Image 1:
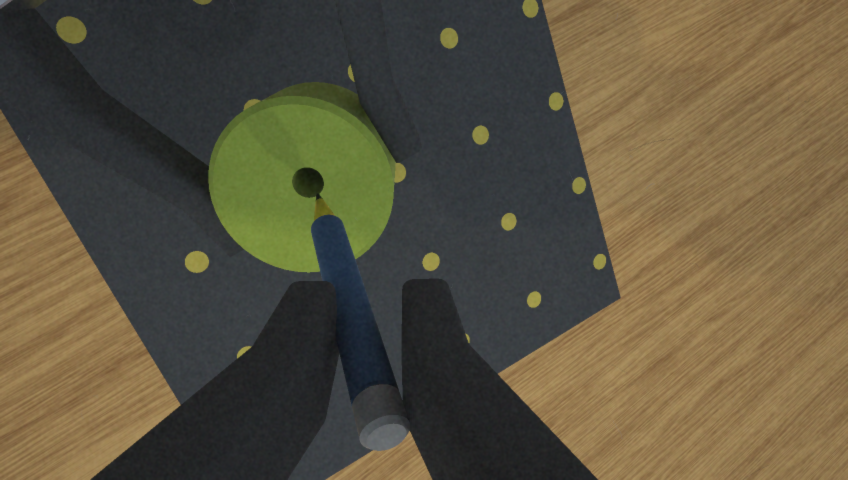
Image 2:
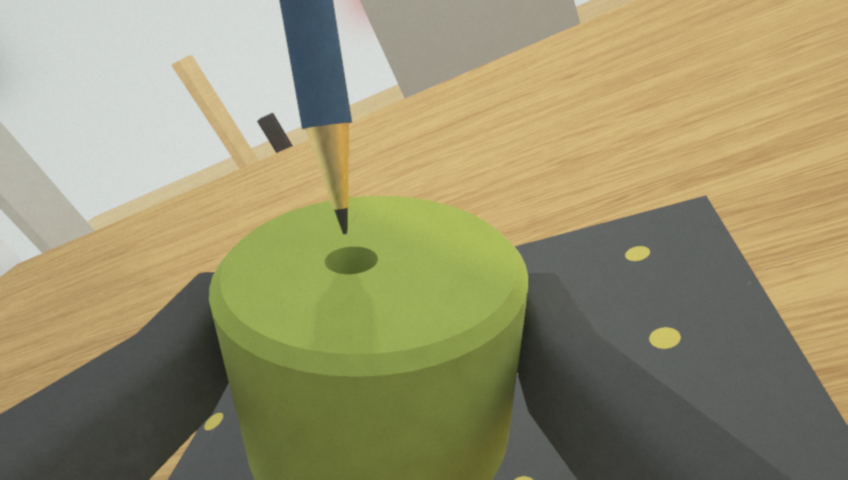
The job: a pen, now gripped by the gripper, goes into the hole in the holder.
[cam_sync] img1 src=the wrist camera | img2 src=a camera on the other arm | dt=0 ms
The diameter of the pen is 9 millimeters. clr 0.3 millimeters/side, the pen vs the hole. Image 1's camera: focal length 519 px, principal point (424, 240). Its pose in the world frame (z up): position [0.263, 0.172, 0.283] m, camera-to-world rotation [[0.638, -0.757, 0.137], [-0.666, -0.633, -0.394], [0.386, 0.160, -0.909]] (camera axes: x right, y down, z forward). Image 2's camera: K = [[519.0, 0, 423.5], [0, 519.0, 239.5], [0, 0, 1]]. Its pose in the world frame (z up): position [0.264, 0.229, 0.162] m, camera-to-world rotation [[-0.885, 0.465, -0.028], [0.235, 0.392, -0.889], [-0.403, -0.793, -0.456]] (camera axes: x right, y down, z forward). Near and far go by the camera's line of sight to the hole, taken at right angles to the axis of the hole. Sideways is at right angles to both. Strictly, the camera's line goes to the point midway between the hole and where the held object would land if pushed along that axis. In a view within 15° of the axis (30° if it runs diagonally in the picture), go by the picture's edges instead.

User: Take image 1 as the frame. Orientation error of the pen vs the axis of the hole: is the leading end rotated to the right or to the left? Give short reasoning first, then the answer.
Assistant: Leading end at (317, 194)
50 mm back along its center line: (347, 299)
If it were straight, that would be at (281, 265)
The difference has a component of 75.4 px to the right
At about 4.57 px/mm, that's 75.4 / 4.57 = 16.5 mm
Its back end leans asin(16.5 / 50) = 19° that way, so its leading end points to the left
=> left
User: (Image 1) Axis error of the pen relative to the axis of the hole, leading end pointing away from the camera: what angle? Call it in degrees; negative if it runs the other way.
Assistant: -2
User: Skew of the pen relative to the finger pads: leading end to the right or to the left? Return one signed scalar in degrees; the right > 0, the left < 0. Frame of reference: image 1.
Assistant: -15
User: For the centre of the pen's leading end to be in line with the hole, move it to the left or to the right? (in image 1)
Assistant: left
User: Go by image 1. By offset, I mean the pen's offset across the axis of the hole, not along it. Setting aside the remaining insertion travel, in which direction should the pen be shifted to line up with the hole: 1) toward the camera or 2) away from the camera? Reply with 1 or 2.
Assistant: 1
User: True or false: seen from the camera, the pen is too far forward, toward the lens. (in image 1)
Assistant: False
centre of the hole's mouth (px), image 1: (308, 182)
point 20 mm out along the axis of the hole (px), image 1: (295, 203)
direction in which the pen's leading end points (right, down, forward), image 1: [-0.30, -0.54, 0.79]
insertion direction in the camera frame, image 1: [-0.03, -0.38, 0.92]
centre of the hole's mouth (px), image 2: (351, 259)
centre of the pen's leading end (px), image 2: (345, 234)
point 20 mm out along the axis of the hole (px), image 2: (343, 154)
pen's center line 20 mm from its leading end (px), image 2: (327, 124)
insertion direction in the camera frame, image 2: [-0.01, 0.87, 0.49]
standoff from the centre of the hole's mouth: 3.1 mm
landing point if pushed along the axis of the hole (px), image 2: (346, 248)
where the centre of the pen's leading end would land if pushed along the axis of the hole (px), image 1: (319, 191)
